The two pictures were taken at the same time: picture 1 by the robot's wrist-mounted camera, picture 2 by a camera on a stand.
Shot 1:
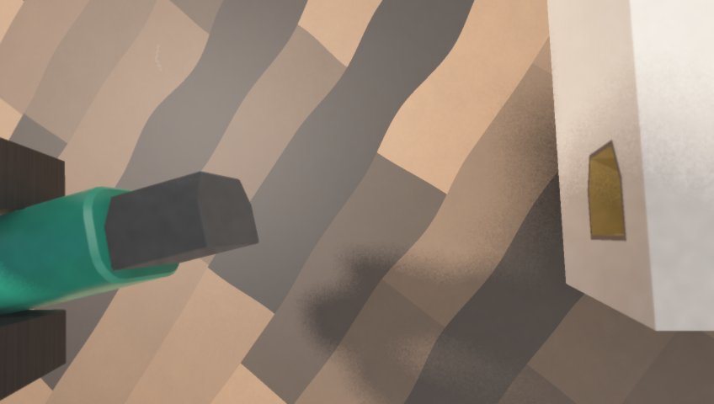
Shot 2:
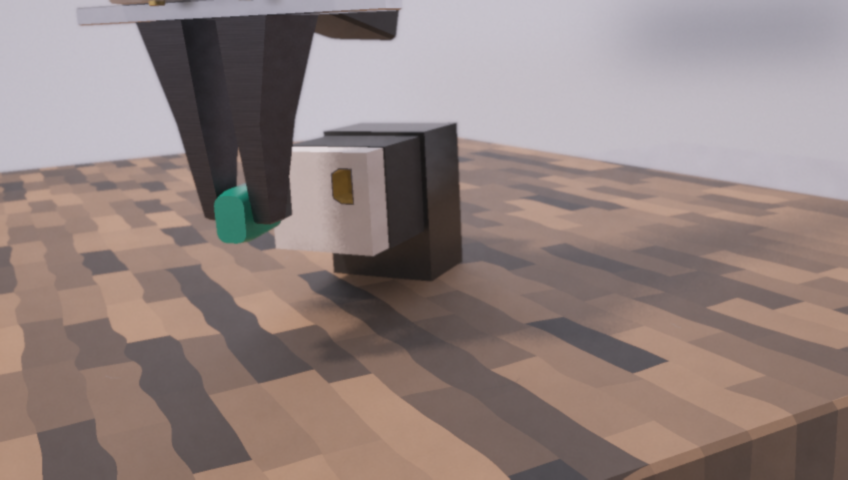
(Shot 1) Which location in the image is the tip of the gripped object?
[229, 209]
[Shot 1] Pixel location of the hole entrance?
[603, 193]
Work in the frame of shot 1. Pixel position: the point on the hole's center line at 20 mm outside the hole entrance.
[422, 203]
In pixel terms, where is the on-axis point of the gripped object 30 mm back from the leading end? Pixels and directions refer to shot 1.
[27, 263]
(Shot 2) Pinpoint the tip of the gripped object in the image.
[280, 196]
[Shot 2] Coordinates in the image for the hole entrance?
[342, 186]
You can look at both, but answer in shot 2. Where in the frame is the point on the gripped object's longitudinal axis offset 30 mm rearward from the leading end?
[243, 213]
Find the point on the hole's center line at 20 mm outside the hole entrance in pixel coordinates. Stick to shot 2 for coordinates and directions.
[315, 195]
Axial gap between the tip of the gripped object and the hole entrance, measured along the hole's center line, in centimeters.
4.3 cm
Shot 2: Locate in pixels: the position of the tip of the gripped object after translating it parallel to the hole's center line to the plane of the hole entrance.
[341, 176]
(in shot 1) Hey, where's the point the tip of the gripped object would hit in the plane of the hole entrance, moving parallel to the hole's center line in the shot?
[612, 188]
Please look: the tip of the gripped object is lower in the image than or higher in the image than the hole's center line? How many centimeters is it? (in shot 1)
0.0 cm
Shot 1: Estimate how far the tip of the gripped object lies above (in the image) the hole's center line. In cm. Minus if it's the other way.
0.0
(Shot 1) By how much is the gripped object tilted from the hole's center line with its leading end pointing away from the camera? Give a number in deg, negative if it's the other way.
1
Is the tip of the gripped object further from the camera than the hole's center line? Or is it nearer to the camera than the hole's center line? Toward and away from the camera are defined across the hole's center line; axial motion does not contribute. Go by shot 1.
Nearer
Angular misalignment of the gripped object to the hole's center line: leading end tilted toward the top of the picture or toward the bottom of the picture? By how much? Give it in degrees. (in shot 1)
Up, 11°
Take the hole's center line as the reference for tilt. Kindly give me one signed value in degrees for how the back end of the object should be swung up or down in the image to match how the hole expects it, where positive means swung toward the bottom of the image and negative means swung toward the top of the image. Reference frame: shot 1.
-11°
